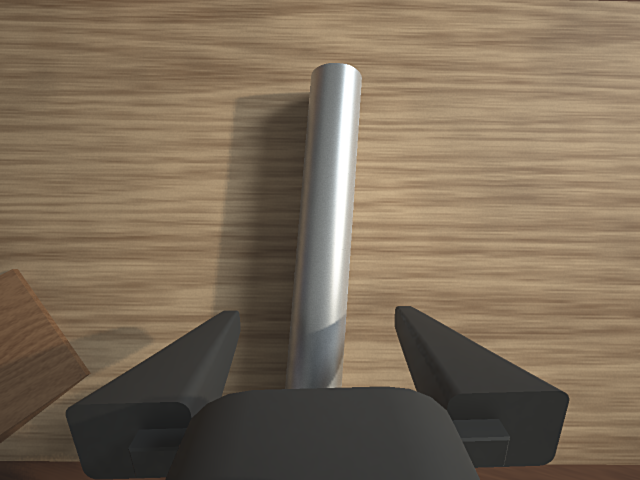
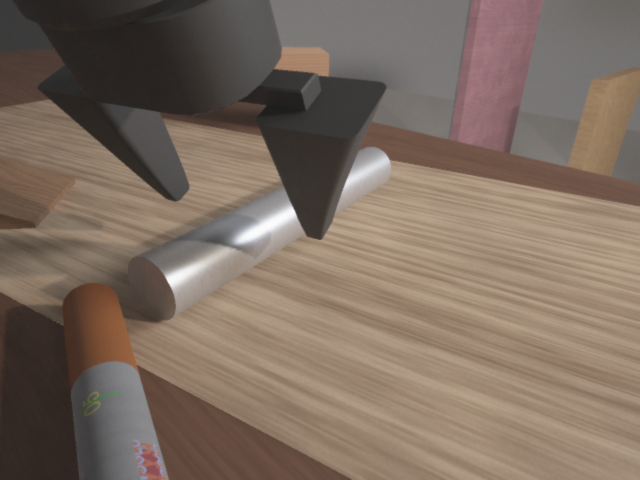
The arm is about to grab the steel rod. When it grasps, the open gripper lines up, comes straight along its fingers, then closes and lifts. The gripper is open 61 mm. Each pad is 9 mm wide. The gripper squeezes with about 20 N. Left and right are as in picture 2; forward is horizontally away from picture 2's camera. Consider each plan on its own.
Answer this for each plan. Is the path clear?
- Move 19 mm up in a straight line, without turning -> Yes
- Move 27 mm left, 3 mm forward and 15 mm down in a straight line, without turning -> No
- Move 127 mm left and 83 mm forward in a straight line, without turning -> No
